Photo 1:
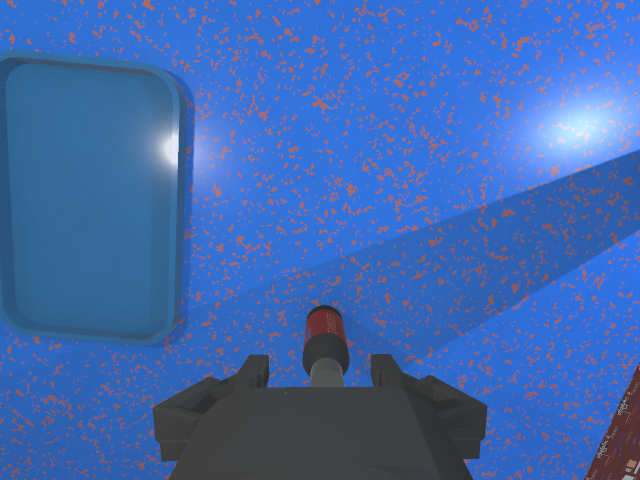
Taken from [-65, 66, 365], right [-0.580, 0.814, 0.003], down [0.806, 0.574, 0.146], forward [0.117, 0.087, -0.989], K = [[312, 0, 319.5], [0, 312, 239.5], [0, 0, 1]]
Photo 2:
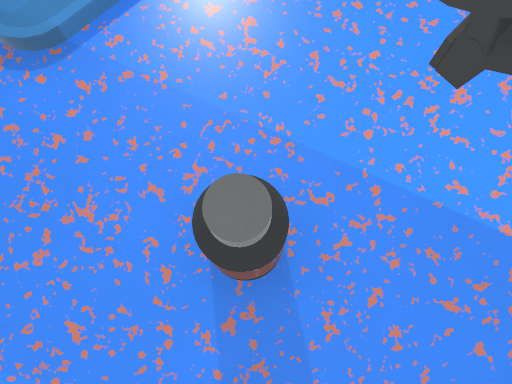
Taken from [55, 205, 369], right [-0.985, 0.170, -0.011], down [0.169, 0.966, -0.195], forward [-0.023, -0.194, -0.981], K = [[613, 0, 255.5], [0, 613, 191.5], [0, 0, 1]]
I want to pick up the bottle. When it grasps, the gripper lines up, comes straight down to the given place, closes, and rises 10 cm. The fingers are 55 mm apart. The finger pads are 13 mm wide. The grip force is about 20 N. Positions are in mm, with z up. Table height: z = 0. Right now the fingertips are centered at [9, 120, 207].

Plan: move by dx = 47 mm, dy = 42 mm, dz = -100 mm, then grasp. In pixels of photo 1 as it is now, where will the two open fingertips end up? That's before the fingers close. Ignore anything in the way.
[296, 370] and [358, 370]

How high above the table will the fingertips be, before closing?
108 mm

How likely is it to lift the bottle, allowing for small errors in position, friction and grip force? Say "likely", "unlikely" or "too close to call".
likely

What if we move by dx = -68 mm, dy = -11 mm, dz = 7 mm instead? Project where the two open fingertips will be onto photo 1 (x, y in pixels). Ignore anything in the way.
[326, 256] and [438, 255]

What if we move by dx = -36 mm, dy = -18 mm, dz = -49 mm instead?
[289, 271] and [370, 271]

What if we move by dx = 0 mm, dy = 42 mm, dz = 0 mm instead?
[331, 406] and [431, 405]

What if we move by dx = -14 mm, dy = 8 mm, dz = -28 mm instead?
[299, 331] and [387, 330]
